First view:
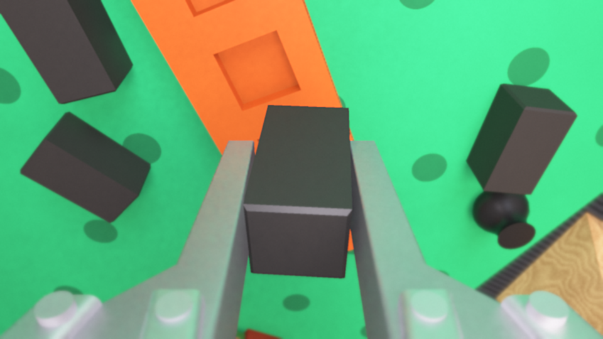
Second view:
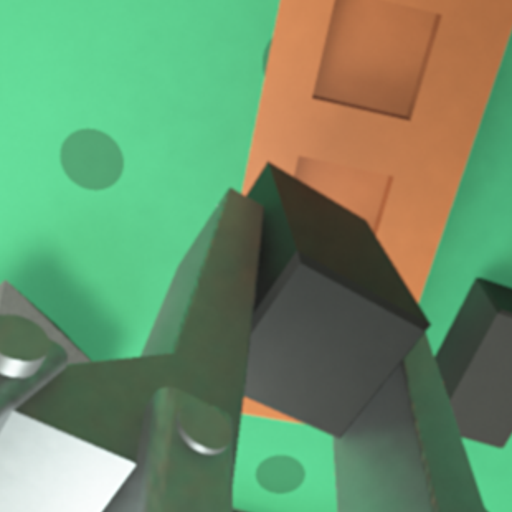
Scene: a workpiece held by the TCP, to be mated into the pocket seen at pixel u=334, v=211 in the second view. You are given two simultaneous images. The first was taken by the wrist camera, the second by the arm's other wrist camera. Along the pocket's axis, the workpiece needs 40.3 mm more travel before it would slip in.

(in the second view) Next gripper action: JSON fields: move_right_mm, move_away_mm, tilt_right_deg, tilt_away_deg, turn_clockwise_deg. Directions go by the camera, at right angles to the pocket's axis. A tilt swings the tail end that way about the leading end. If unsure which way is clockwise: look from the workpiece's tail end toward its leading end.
{"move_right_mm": 10.6, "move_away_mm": 10.9, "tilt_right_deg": -6, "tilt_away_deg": -2, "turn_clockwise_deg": -20}

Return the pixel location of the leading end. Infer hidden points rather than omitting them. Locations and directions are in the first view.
x=308, y=137

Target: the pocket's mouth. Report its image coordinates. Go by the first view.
x=258, y=72

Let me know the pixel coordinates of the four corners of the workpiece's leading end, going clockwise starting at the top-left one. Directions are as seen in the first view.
x=272, y=106, x=345, y=108, x=340, y=166, x=274, y=163

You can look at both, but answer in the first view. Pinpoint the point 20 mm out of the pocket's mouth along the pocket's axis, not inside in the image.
x=255, y=99

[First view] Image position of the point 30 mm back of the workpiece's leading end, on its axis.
x=300, y=215

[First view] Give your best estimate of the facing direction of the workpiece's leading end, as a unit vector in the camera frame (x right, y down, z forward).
[0.07, -0.62, 0.78]

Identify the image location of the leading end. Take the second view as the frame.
x=285, y=237

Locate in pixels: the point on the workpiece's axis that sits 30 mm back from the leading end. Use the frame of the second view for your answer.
x=310, y=321

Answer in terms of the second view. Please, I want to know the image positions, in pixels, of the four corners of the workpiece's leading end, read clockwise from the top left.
x=268, y=166, x=358, y=219, x=300, y=301, x=212, y=255

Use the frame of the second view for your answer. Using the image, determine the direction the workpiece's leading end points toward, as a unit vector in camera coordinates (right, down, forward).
[-0.13, -0.44, 0.89]

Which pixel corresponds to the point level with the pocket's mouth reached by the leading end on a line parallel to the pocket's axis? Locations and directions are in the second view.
x=284, y=173

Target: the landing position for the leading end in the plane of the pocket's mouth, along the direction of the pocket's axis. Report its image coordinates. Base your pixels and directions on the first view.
x=302, y=75
